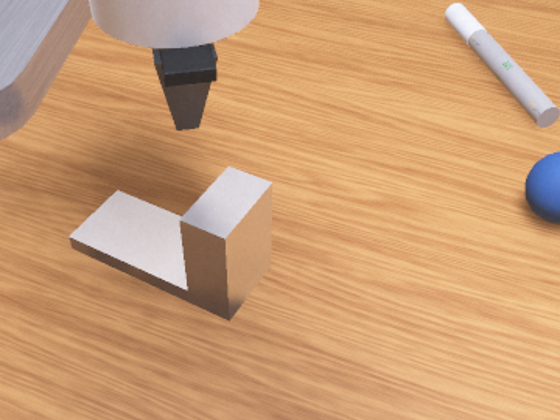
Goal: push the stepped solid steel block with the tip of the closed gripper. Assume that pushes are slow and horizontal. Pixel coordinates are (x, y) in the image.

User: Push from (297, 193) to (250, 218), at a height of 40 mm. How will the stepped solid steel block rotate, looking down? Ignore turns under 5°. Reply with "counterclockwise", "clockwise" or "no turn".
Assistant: clockwise
